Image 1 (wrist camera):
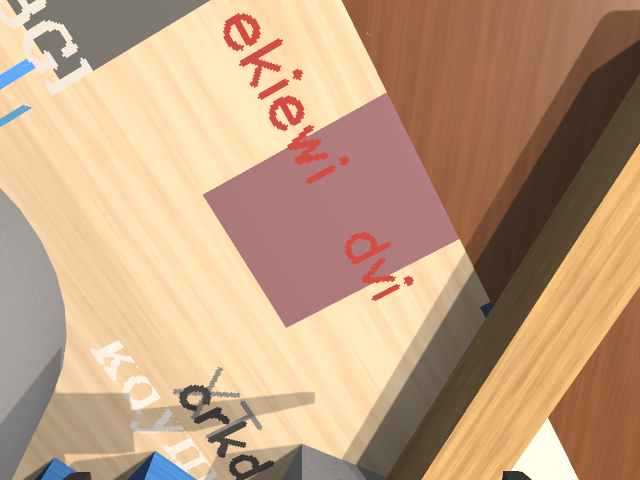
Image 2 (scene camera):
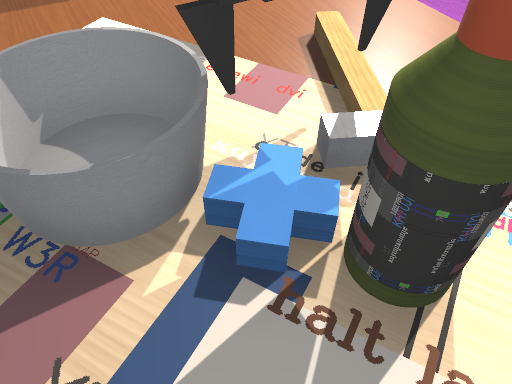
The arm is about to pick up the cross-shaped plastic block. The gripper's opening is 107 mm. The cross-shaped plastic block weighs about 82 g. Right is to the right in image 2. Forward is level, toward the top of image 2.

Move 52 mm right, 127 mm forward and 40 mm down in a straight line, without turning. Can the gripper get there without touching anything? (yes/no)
yes
